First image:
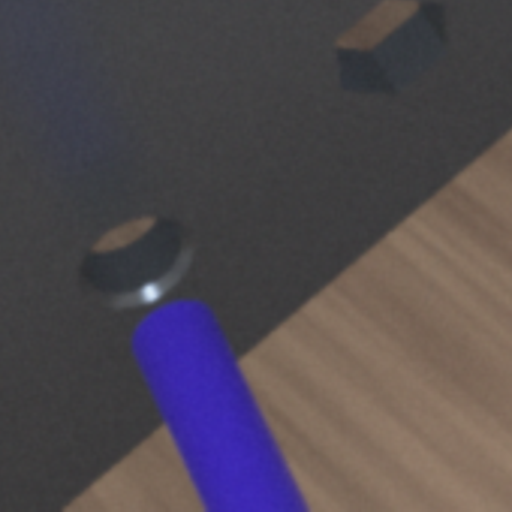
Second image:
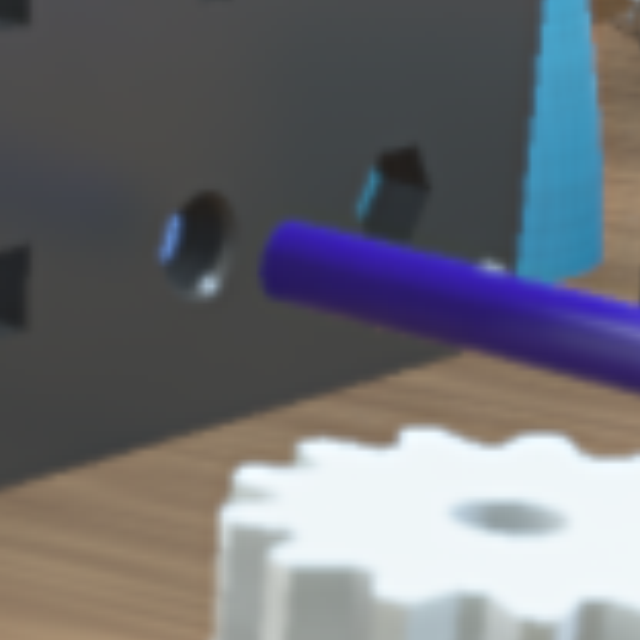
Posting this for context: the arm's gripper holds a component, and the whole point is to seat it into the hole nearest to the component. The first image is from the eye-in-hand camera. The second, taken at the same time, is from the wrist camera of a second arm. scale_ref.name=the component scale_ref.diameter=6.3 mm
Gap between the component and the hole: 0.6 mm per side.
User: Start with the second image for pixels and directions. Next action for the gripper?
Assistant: It's lined up and straight, so slide it straight in.
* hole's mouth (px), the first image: [136, 263]
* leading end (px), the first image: [173, 333]
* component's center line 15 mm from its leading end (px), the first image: [244, 482]
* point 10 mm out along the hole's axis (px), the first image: [179, 354]
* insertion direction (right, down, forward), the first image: [-0.47, -0.54, 0.70]
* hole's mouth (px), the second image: [200, 246]
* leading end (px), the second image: [285, 261]
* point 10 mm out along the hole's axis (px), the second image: [298, 271]
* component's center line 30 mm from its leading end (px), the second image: [613, 344]
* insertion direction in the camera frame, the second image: [-0.67, -0.28, 0.69]
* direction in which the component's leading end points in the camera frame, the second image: [-0.67, -0.28, 0.69]
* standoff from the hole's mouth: 8.3 mm
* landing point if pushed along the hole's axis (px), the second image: [204, 241]
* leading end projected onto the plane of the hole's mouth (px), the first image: [138, 257]
